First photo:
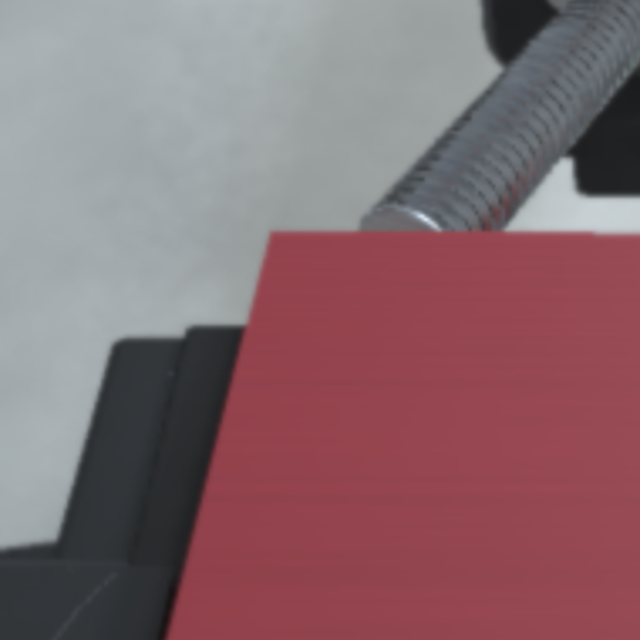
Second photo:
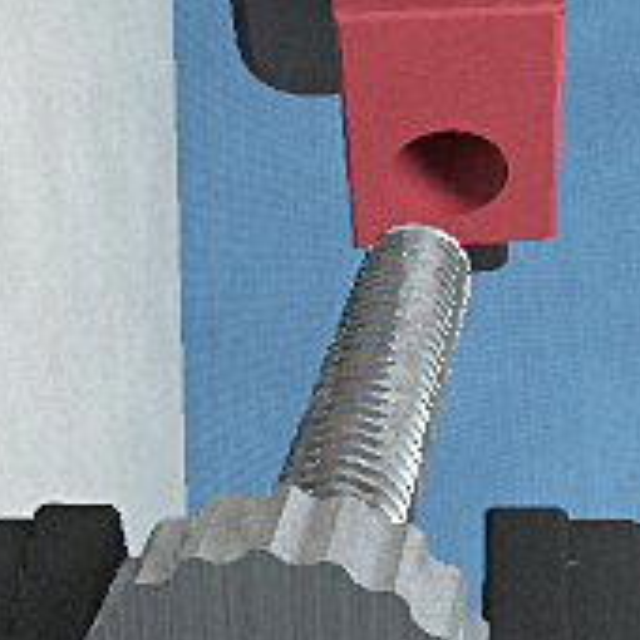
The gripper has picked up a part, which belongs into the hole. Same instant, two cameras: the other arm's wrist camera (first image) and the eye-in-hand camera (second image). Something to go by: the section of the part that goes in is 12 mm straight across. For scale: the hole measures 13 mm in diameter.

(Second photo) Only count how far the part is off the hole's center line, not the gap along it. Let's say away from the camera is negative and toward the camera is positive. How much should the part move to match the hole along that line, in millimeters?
+2.8 mm
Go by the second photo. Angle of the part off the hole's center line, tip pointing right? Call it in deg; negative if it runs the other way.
8
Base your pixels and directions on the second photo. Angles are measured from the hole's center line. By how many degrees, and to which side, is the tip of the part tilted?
8° to the right
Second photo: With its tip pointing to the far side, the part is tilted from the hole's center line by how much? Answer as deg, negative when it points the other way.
22
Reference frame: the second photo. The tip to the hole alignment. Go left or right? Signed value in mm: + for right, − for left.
4.0
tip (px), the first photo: [403, 259]
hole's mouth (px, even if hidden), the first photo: [416, 319]
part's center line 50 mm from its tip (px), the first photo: [599, 37]
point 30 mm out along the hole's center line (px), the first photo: [447, 109]
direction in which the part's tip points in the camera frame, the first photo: [-0.36, 0.44, -0.82]
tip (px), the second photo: [416, 271]
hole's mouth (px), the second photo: [448, 173]
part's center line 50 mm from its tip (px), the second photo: [333, 540]
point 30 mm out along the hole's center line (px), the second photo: [462, 389]
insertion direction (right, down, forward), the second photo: [-0.07, -0.69, 0.72]
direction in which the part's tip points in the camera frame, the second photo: [0.08, -0.37, 0.92]
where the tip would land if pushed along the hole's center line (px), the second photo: [413, 194]
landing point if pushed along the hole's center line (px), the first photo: [389, 348]
